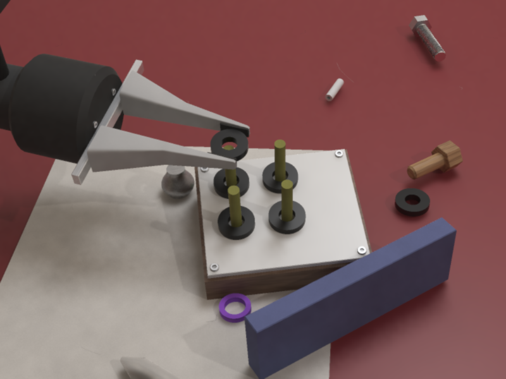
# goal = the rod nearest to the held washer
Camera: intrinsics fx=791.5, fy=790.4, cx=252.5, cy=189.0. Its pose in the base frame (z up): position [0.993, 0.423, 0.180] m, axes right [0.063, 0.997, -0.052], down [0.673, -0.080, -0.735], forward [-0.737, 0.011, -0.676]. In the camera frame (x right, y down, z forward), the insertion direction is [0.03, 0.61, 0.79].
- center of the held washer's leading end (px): (229, 148)

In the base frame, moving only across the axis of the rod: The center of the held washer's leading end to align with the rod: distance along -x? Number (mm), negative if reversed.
-0.6

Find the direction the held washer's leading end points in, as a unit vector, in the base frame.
[-0.18, -0.01, -0.98]

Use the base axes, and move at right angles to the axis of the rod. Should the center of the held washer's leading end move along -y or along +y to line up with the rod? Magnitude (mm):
-y, 0.8 mm

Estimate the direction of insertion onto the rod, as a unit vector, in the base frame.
[-0.18, -0.01, -0.98]

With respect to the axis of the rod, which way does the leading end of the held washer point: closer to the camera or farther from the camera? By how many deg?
farther, 0.2°
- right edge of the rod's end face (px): (234, 148)
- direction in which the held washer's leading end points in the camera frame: [0.03, 0.60, 0.80]
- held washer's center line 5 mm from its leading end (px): (229, 144)
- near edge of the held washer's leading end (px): (230, 163)
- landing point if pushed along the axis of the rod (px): (229, 148)

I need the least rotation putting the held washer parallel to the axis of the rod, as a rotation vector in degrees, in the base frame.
[0, 0, 0]
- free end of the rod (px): (228, 149)
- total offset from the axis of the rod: 1.0 mm
